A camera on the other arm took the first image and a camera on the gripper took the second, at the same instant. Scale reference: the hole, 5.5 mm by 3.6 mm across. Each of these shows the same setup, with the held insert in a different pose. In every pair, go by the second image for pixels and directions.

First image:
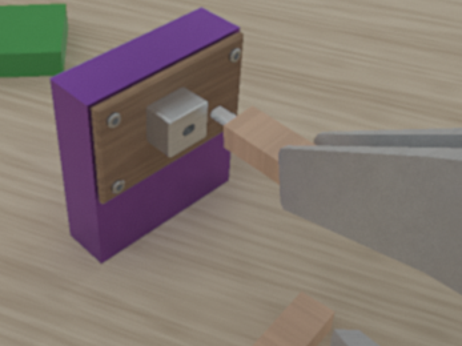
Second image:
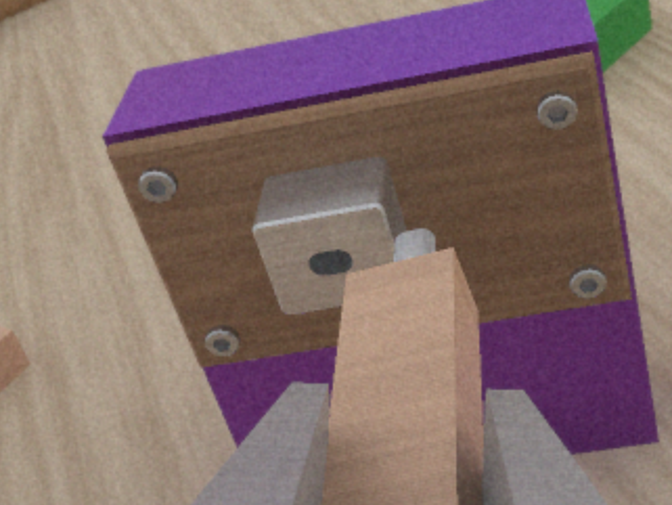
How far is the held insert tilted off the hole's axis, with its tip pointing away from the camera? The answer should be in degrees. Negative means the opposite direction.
-1
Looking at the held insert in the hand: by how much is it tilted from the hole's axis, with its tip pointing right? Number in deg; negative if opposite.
0
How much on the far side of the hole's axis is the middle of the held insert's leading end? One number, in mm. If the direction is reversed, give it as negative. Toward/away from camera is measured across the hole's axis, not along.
-5.1
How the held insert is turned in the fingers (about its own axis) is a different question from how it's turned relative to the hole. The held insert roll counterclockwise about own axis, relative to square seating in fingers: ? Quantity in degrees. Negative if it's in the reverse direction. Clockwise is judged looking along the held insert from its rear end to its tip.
20
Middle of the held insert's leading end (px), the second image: [414, 239]

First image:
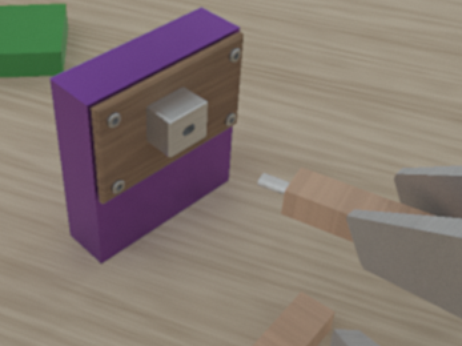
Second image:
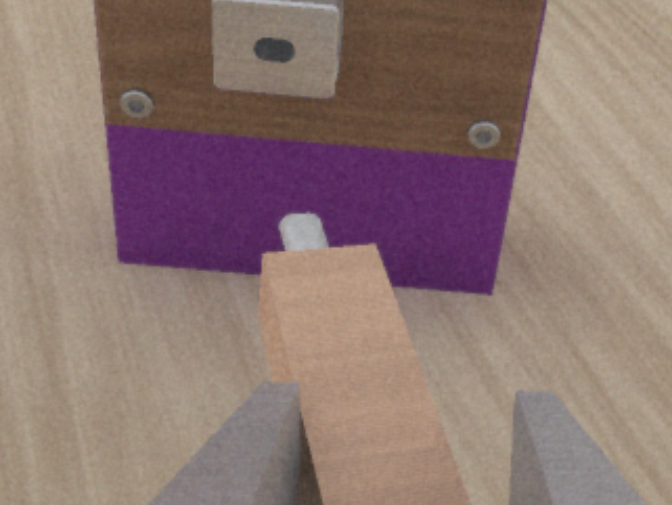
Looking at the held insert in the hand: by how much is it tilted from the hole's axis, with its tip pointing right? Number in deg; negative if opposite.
-17
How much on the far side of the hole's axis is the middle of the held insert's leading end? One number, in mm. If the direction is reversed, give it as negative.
6.7
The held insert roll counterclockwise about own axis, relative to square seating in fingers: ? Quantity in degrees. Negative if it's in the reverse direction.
-7
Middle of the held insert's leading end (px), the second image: [299, 222]

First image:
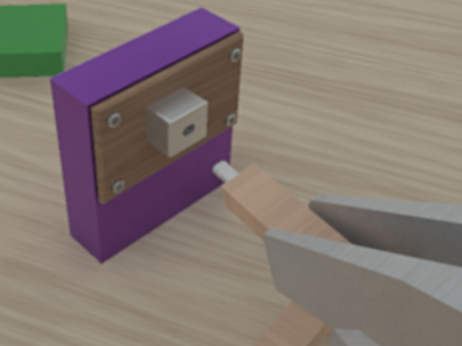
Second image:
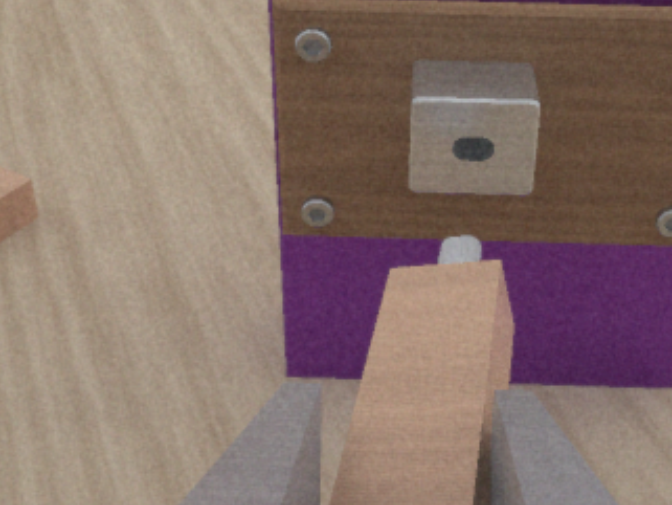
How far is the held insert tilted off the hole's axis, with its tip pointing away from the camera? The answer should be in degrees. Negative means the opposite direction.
1
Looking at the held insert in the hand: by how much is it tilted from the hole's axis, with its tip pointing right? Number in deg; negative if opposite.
7
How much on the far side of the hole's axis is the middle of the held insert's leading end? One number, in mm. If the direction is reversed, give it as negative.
4.2
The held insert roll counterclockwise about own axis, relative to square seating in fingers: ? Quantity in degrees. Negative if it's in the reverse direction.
13
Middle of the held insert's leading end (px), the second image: [461, 245]

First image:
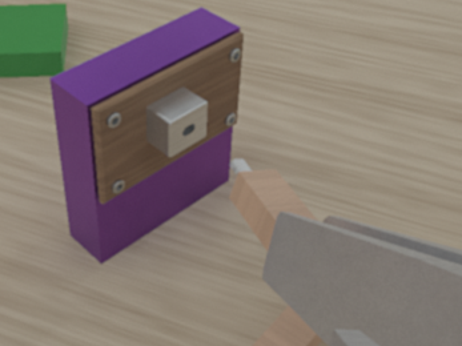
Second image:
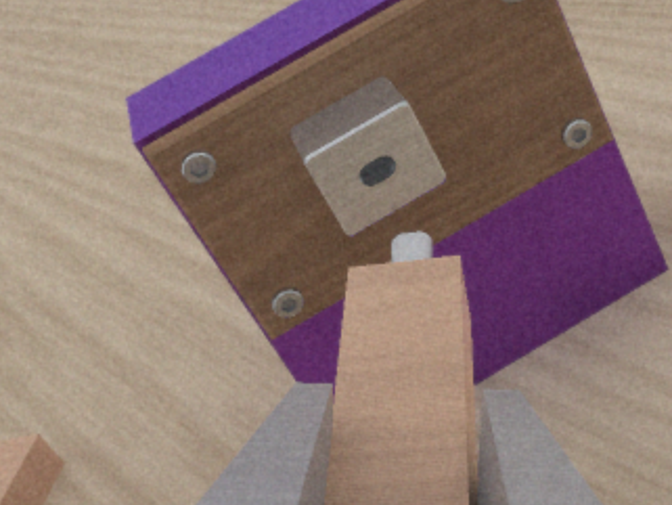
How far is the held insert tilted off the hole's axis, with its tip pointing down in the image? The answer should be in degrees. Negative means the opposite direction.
-8
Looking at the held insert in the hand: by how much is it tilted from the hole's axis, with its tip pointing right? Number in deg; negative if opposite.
18
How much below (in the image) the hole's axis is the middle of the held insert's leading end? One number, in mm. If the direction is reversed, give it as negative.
-0.5
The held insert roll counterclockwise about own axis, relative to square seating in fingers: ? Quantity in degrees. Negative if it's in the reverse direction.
10
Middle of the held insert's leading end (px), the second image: [412, 242]
